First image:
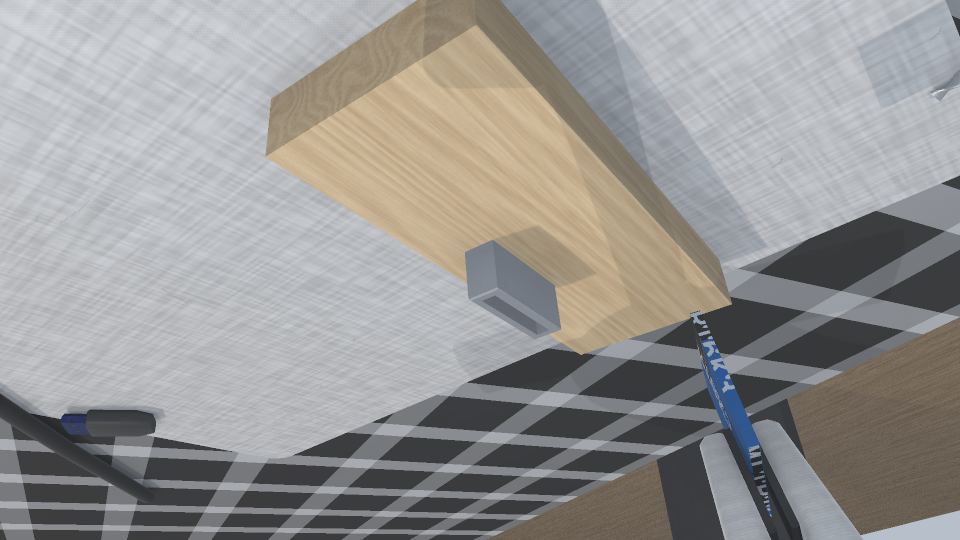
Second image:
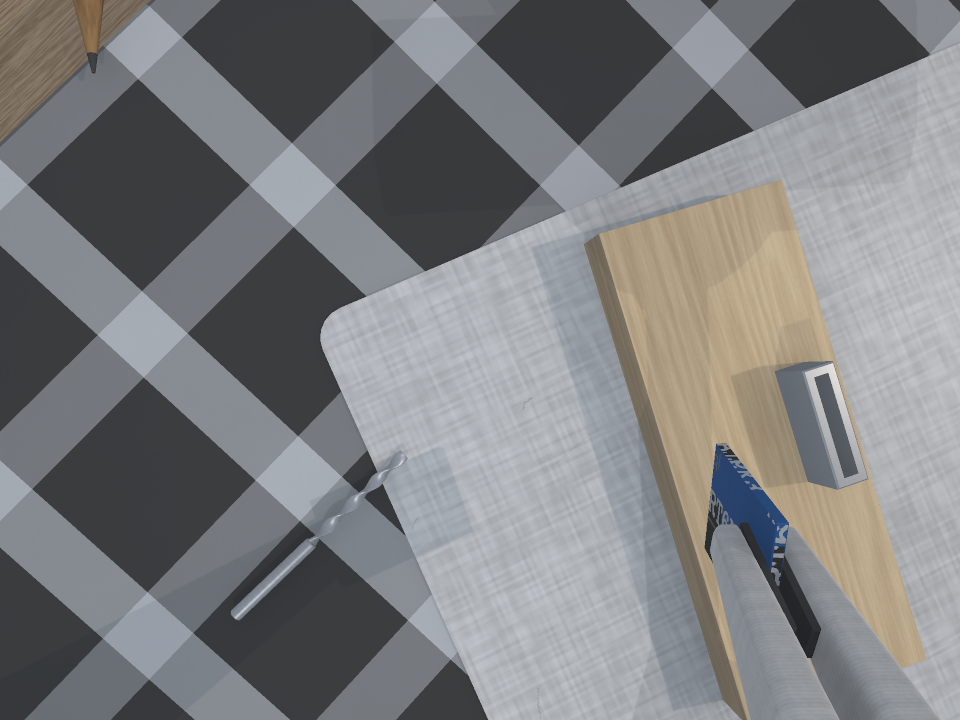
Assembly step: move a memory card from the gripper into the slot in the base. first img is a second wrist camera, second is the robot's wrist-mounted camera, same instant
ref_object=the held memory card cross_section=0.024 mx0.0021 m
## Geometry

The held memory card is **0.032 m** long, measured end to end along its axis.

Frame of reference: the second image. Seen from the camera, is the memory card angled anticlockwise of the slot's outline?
No
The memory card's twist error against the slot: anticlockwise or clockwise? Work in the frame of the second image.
The twist error is clockwise.
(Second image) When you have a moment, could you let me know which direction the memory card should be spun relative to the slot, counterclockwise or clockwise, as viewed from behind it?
Counterclockwise
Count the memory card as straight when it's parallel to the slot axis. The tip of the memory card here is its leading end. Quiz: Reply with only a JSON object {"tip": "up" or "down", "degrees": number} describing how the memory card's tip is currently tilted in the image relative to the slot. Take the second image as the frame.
{"tip": "up", "degrees": 19}
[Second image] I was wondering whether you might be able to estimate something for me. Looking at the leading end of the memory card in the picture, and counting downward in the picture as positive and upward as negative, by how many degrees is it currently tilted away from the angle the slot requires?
-19°
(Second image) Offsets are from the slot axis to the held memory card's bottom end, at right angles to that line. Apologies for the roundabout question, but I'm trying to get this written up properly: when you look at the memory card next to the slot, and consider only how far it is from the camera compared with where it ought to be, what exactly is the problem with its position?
It's too close to the camera
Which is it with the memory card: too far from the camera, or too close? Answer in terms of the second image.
Too close to the camera, 37 mm.
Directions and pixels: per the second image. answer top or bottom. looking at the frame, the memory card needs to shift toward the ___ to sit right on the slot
top
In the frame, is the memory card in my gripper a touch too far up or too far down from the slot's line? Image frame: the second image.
down
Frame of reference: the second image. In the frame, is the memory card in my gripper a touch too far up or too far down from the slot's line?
down
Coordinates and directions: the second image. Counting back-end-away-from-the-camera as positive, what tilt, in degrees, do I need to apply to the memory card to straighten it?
2 degrees
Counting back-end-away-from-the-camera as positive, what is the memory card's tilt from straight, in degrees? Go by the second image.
-2 degrees
